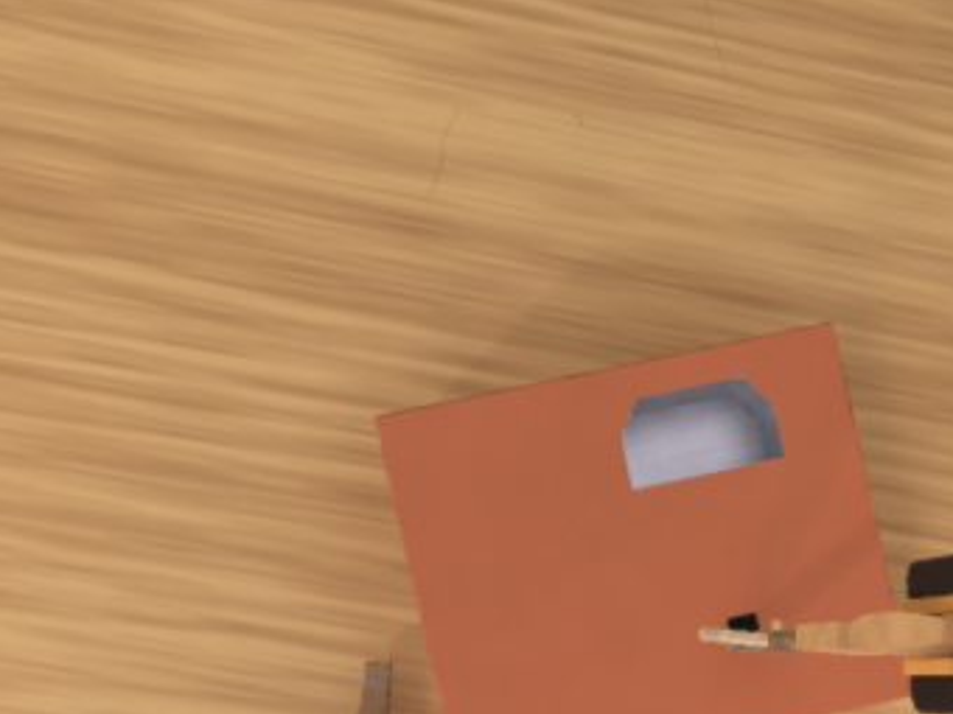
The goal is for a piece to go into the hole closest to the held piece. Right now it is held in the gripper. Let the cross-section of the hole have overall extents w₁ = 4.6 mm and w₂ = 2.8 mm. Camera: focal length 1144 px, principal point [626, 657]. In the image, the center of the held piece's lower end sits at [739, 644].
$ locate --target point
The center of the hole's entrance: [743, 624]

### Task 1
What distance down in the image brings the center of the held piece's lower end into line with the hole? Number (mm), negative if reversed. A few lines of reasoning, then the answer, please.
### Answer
Tip at [739, 644], hole at [743, 624]
Gap along the axis ≈ 0.6 mm
Pushed straight in, it lands at [738, 644]
Its miss has a component of 19.6 px down in the image
Scale that way ≈ 6.71 px/mm
Offset = 19.6 / 6.71 = 2.9 mm
Answer: -2.9

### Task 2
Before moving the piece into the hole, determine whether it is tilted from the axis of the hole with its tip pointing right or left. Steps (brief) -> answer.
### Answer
Tip at [739, 644]
50 mm back along its center line: [915, 635]
If it were straight, that would be at [822, 640]
The difference has a component of 96.0 px right
At about 9.3 px/mm, that's 96.0 / 9.3 = 10.3 mm
Its rear end leans asin(10.3 / 50) = 12° that way, so its tip points left
Answer: Left
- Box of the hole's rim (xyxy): [726, 612, 760, 637]
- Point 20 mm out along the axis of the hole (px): [770, 620]
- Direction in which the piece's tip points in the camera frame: [-0.28, 0.01, 0.96]
